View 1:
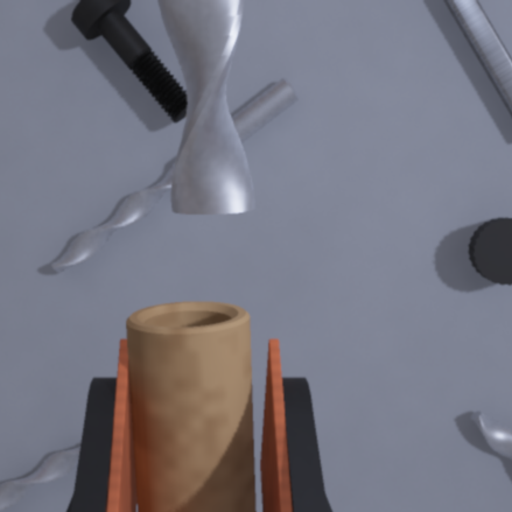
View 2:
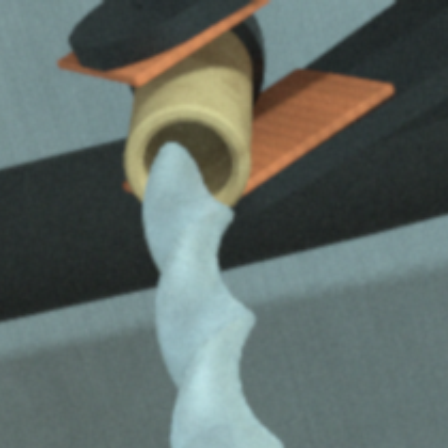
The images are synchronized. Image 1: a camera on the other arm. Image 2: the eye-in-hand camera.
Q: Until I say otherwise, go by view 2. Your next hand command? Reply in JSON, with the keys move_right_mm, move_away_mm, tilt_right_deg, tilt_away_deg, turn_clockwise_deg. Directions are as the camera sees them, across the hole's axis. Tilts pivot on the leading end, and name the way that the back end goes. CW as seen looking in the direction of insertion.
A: {"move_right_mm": 0.4, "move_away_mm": 3.5, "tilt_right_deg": -6, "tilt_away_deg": 2, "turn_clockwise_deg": 0}
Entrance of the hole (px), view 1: [187, 314]
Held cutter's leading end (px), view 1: [213, 209]
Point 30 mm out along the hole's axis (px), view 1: [173, 23]
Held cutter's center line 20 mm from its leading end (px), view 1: [201, 7]
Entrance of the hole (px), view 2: [187, 166]
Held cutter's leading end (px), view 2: [182, 181]
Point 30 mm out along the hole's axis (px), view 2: [176, 302]
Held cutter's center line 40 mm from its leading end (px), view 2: [215, 376]
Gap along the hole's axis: 11.3 mm
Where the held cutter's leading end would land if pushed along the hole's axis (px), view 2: [186, 135]
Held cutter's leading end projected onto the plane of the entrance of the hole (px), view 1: [217, 316]
